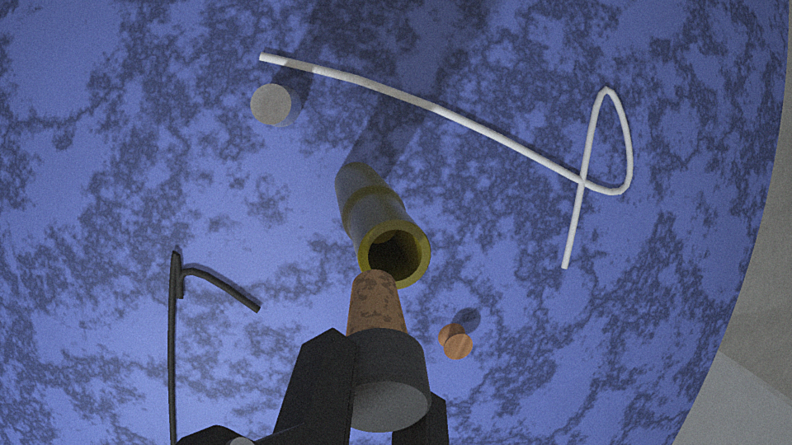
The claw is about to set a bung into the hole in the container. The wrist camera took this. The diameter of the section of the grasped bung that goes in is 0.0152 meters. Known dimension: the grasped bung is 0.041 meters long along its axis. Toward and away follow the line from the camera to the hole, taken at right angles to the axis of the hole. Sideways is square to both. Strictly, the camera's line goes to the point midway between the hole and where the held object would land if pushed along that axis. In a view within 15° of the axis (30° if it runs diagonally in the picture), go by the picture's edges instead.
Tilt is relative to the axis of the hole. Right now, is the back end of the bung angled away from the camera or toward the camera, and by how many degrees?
Away from the camera, 14.1 degrees
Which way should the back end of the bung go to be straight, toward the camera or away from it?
Toward the camera, by 14.1°.
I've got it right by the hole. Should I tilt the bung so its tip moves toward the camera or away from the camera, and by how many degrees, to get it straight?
Tip away from the camera, 14.1°
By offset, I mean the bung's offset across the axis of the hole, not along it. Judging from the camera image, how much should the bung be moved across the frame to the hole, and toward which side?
9.0 mm toward the right
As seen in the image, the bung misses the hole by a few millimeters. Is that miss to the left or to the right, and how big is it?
To the left, 9.0 mm
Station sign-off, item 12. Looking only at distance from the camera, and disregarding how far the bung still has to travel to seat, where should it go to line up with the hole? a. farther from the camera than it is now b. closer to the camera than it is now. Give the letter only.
b
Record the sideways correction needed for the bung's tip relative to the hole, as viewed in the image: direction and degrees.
Left, 10.7°
